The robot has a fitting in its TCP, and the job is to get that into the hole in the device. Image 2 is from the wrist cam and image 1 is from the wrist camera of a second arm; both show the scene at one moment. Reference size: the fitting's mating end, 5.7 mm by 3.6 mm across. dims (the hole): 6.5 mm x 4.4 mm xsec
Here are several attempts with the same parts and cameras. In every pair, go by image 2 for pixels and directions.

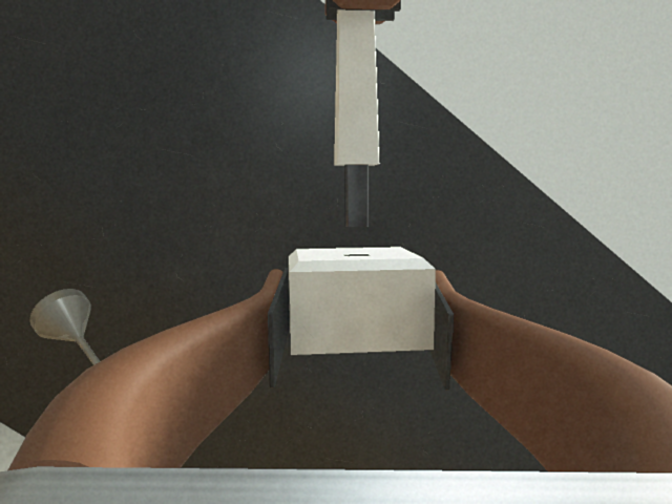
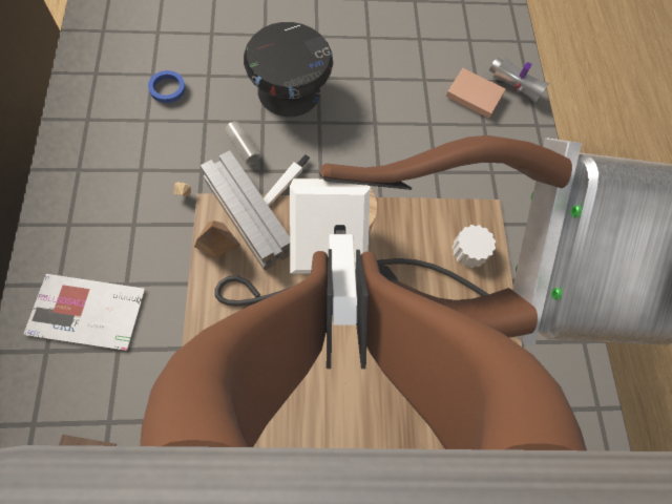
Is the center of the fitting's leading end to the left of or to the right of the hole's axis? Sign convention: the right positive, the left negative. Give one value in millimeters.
0.0
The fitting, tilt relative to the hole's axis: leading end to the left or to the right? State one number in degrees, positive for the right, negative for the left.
0
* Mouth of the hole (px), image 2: (339, 233)
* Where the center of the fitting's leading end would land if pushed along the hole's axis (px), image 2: (339, 233)
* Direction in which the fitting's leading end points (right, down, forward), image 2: [-0.01, -0.26, 0.97]
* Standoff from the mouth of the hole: 7.1 mm

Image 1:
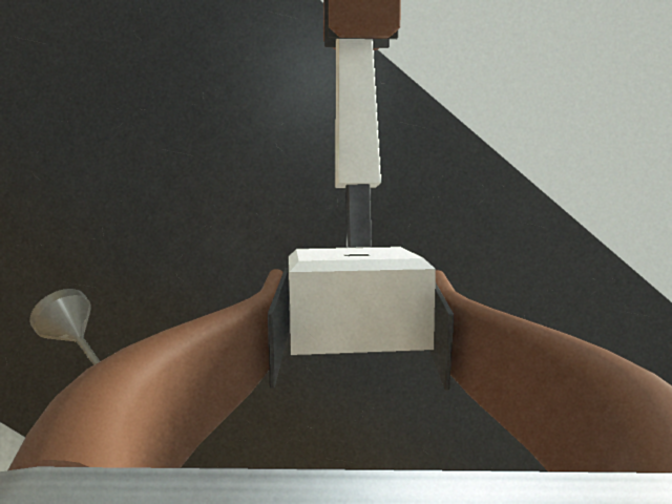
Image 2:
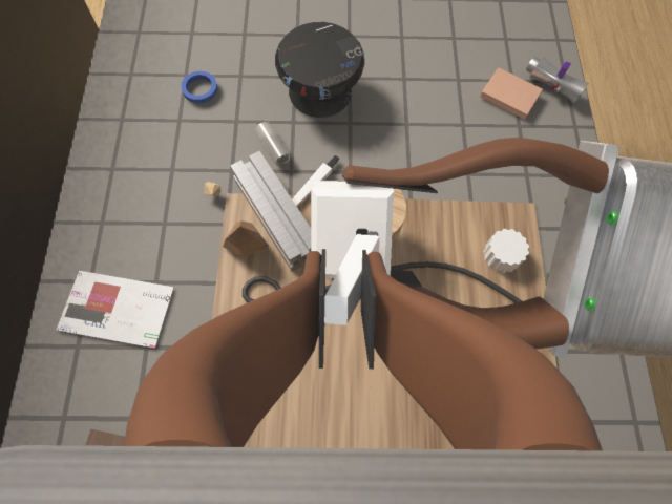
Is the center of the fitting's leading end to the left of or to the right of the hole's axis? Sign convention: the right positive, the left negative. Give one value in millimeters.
4.0
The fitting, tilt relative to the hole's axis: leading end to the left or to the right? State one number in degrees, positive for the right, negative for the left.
8
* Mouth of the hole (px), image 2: (362, 237)
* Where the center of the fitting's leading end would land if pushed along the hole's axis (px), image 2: (373, 237)
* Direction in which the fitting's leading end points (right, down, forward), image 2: [0.20, -0.25, 0.95]
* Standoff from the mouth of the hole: 2.3 mm

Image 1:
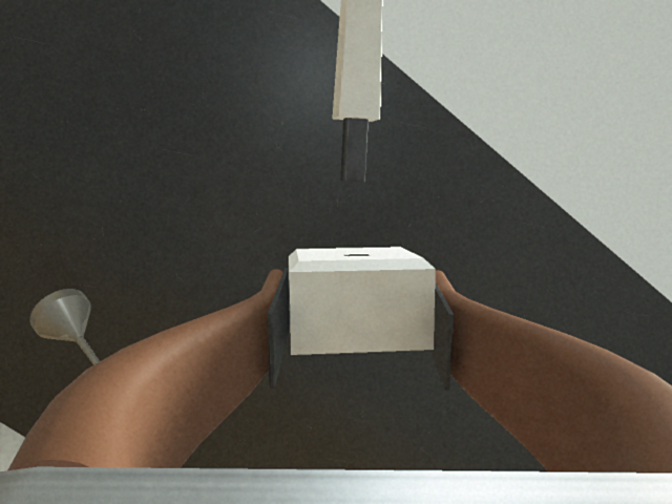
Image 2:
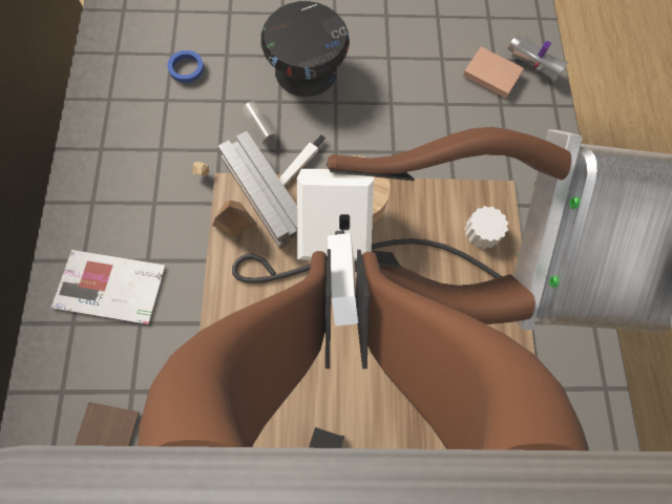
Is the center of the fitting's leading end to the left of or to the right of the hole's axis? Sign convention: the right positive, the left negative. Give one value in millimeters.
-1.2
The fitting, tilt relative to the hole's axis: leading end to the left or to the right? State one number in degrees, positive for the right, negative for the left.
-2
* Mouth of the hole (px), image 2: (344, 222)
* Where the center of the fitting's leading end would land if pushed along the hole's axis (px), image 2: (341, 223)
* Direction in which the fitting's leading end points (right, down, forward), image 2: [-0.01, -0.26, 0.97]
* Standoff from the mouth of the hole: 18.2 mm

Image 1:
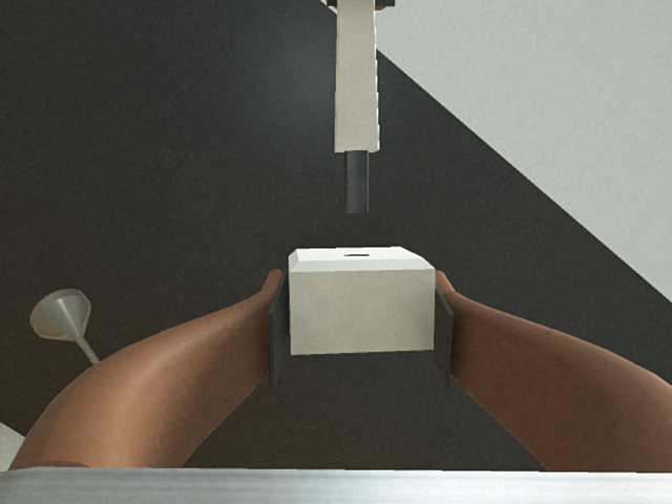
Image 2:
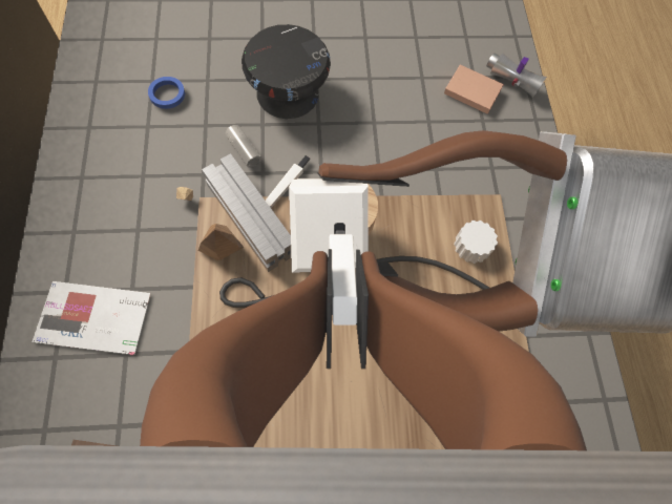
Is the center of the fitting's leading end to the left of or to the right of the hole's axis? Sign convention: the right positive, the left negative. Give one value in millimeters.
0.1
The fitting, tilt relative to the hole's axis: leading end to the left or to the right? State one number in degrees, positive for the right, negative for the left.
0
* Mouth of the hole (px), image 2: (339, 231)
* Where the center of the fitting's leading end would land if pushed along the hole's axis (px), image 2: (339, 231)
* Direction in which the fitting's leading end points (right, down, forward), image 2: [-0.01, -0.26, 0.97]
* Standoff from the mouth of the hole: 10.4 mm

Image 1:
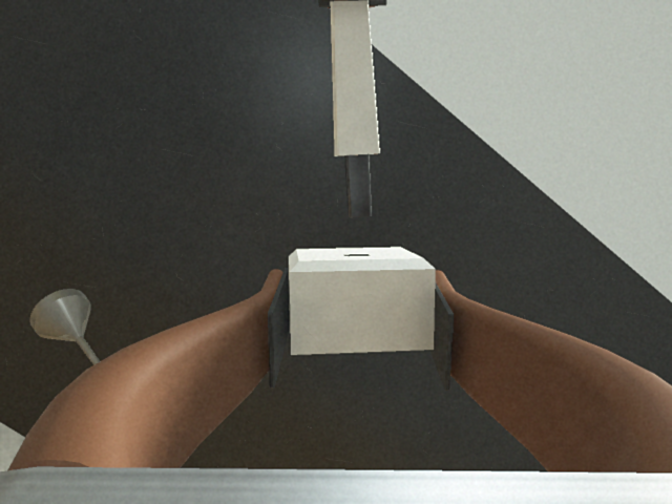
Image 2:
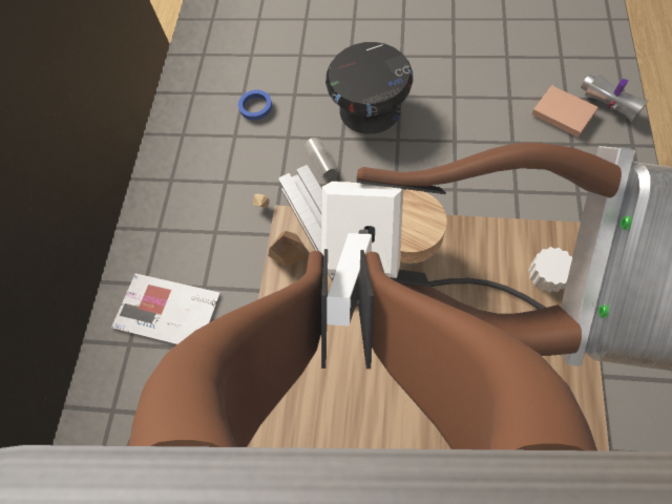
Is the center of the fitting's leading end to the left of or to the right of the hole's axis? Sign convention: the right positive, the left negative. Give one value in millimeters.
-0.9
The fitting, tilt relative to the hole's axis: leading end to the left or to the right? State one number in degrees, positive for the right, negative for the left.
-2
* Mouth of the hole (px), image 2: (369, 234)
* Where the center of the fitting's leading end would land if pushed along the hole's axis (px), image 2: (367, 231)
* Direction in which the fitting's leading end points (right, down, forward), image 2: [0.14, -0.27, 0.95]
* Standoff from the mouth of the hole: 9.5 mm
